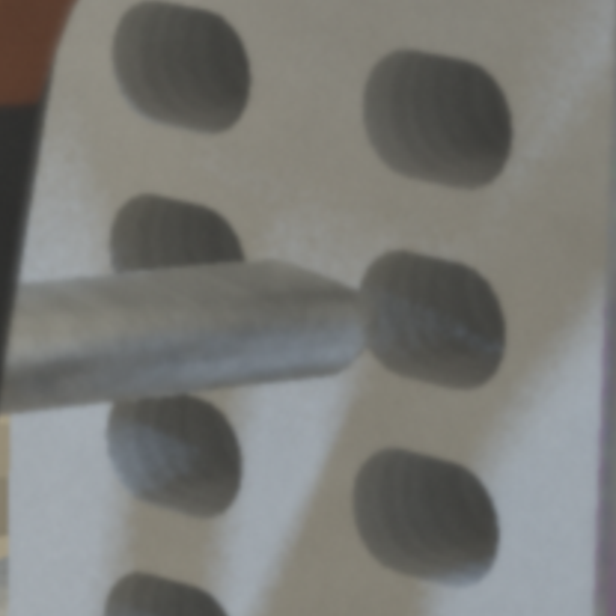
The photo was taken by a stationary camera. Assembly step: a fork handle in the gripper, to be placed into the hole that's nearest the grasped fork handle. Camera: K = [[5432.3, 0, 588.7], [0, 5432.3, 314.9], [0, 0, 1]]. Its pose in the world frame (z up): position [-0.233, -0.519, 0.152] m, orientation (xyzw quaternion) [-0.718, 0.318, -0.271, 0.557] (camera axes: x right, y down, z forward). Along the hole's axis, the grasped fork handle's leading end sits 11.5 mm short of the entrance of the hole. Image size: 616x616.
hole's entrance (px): [430, 320]
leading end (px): [343, 312]
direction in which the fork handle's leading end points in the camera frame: [0.67, -0.08, 0.73]
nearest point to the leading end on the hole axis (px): [315, 348]
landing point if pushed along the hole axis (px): [459, 285]
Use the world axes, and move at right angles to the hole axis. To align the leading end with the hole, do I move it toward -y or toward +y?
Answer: +y
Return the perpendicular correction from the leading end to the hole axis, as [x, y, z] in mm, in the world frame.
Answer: [-0.1, 2.4, -2.8]
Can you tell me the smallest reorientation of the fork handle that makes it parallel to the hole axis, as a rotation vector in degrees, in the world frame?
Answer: [0, -4, 3]
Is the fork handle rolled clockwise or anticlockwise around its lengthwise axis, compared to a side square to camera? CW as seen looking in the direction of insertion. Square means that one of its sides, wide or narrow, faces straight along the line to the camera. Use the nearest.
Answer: clockwise
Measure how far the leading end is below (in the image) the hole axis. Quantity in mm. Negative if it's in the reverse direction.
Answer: -2
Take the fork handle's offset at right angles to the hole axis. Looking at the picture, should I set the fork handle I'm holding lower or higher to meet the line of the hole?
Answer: lower
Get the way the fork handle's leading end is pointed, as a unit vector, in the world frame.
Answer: [1.00, -0.04, -0.07]
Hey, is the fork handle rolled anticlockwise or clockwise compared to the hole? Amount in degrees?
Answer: clockwise, 8°
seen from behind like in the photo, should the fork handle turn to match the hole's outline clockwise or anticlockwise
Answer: anticlockwise
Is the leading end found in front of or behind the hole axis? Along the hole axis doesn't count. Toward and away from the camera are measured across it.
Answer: in front
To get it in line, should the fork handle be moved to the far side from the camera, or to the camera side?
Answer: To the far side from the camera, 3 mm.
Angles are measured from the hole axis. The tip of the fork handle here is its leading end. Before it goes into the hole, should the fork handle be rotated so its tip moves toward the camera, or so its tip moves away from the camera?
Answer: It should be rotated so its tip moves away from the camera.
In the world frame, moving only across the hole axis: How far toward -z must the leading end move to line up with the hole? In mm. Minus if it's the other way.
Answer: 3
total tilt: 5°
